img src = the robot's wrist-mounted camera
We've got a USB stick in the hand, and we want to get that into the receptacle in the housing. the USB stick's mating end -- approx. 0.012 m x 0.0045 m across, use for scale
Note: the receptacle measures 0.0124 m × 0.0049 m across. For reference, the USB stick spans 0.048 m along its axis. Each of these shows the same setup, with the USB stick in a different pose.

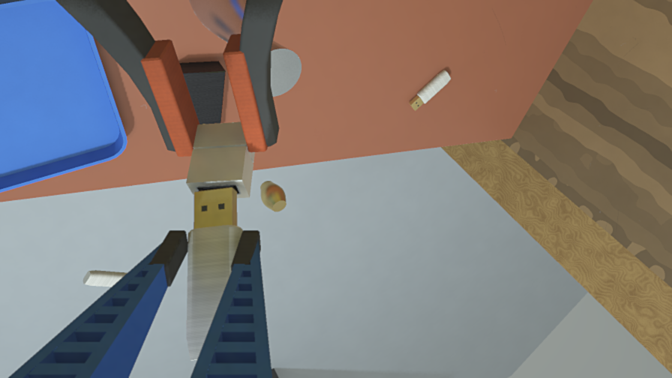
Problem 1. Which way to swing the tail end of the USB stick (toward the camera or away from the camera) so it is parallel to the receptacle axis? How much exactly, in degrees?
toward, 13°
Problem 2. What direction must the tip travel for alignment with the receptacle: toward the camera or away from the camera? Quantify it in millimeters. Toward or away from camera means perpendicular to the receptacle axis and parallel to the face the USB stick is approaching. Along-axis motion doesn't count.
away, 2 mm
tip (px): (215, 191)

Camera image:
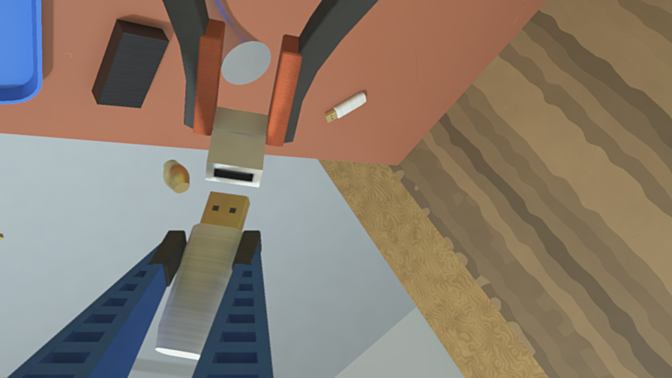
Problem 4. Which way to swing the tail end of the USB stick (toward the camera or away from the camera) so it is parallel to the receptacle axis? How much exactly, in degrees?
toward, 5°
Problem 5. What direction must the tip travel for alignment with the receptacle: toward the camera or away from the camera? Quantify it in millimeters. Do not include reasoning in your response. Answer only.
0 mm
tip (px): (230, 196)

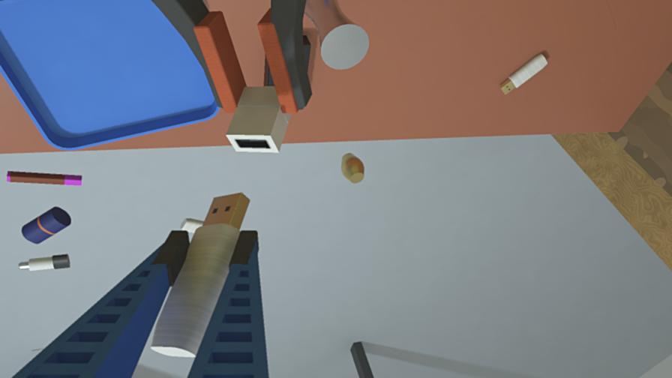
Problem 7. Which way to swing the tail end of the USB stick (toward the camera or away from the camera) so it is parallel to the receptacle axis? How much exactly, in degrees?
away, 2°
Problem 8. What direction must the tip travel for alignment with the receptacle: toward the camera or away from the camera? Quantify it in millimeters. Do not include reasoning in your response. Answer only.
away, 12 mm
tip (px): (232, 198)
